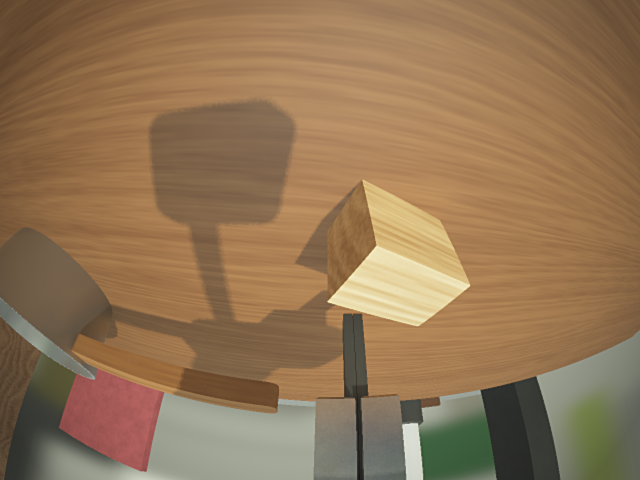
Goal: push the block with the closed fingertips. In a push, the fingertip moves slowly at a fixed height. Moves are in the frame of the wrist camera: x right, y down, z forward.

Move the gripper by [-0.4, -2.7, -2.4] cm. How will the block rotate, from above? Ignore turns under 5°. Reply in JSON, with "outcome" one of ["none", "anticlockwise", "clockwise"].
{"outcome": "clockwise"}

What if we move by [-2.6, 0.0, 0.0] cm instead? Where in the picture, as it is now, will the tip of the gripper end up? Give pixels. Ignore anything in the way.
[297, 319]

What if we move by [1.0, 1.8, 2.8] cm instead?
[361, 334]

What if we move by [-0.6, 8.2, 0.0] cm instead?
[335, 447]
